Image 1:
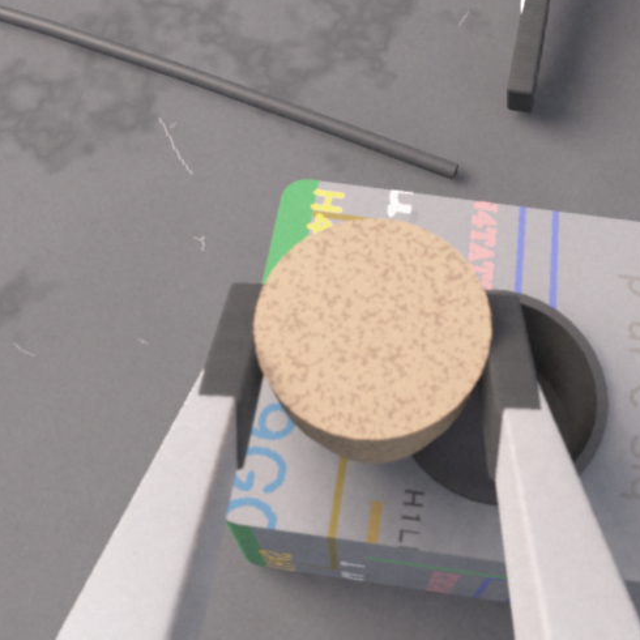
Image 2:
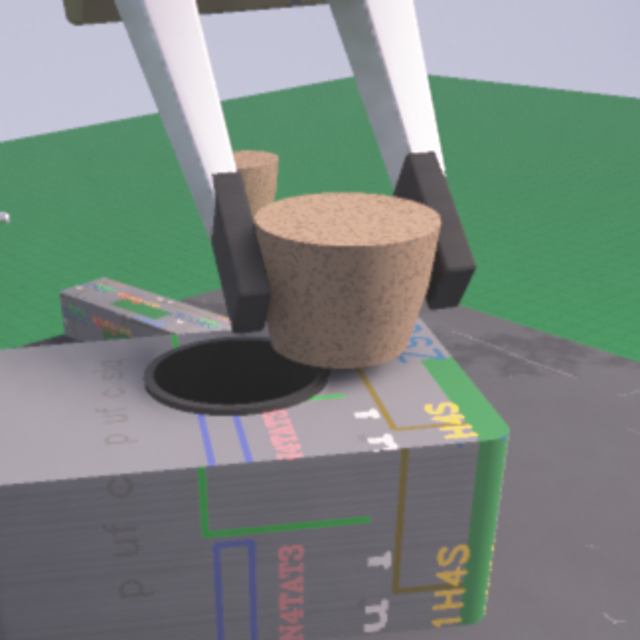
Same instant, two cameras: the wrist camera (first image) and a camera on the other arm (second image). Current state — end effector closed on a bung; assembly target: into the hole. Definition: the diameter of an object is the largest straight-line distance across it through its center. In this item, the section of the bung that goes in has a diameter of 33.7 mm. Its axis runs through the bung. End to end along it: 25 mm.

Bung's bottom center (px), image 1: [374, 380]
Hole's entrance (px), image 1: [499, 389]
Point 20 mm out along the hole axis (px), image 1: [516, 348]
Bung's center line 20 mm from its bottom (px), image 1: [373, 334]
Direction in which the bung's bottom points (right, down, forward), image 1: [-0.01, 0.58, 0.82]
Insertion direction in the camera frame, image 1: [-0.04, 0.55, 0.83]
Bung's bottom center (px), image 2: [338, 340]
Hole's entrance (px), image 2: [235, 370]
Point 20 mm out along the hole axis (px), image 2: [232, 273]
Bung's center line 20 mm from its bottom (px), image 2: [345, 243]
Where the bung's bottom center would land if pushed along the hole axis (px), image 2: [338, 356]
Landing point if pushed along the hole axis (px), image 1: [374, 387]
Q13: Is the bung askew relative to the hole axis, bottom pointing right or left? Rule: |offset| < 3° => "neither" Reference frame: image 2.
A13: neither
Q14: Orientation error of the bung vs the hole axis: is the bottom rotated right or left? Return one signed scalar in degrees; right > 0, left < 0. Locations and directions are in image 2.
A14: -2
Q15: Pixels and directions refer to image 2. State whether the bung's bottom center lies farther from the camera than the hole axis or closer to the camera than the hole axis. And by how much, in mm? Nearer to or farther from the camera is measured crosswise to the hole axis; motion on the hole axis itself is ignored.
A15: Farther, 6 mm
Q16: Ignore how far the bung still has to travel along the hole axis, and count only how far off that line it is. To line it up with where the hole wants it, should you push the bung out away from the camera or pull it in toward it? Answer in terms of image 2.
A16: Pull in
